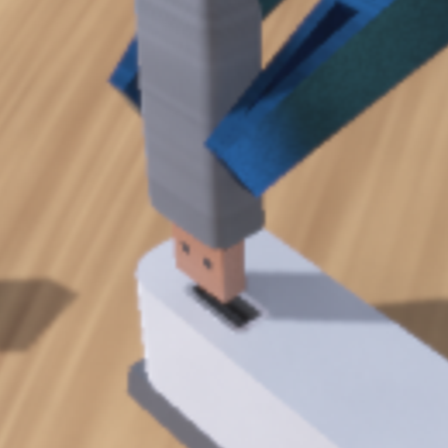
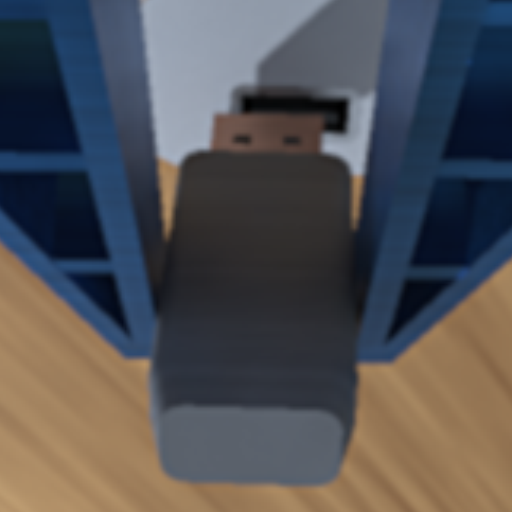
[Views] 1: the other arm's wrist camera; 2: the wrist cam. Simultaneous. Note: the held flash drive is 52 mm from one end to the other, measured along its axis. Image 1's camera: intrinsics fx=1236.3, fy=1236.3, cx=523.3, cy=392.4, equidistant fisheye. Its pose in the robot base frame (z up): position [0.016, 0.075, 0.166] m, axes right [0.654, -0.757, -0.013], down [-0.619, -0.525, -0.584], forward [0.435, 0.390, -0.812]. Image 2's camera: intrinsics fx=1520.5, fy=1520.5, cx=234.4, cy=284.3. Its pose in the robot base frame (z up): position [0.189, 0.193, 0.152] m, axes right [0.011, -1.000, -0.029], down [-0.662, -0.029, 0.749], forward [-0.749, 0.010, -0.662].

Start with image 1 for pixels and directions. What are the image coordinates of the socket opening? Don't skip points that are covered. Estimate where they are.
(226, 301)
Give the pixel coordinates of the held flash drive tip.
(210, 279)
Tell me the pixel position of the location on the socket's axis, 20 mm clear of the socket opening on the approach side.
(222, 195)
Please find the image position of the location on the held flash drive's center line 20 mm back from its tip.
(203, 170)
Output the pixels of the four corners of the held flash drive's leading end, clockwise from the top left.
(174, 268), (197, 255), (247, 290), (224, 304)
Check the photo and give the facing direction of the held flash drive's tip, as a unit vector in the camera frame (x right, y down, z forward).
[-0.11, 0.71, 0.69]
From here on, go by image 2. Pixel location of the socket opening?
(294, 114)
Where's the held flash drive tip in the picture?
(268, 131)
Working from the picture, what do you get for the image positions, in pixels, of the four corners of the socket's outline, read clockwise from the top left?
(240, 93), (351, 97), (348, 134), (238, 130)
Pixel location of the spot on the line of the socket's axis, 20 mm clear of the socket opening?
(296, 212)
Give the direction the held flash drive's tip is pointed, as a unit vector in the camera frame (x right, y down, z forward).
[0.05, -0.59, 0.81]
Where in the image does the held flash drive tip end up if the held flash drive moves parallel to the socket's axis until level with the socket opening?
(268, 118)
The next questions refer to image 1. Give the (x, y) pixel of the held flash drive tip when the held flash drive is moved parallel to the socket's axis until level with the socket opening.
(211, 294)
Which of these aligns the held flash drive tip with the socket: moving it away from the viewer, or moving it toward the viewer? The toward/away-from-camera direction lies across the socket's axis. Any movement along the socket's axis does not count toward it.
Toward
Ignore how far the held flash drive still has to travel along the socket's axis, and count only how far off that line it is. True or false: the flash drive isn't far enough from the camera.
False
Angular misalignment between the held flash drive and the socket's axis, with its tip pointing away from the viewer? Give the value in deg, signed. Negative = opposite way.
-1
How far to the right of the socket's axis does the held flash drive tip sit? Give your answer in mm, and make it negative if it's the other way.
-2.2
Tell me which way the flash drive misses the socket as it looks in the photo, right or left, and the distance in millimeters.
Left, 2.2 millimeters
